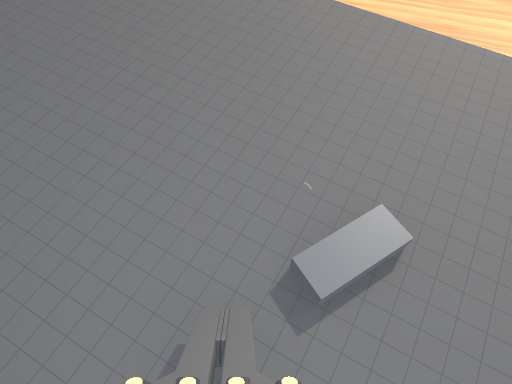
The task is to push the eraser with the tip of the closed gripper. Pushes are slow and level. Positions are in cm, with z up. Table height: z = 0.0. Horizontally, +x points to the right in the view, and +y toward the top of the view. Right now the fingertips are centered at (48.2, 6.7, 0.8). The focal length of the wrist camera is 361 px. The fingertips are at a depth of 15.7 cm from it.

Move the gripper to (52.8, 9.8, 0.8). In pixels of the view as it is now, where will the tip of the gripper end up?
(322, 253)

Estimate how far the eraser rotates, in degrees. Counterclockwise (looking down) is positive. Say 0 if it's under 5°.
-9
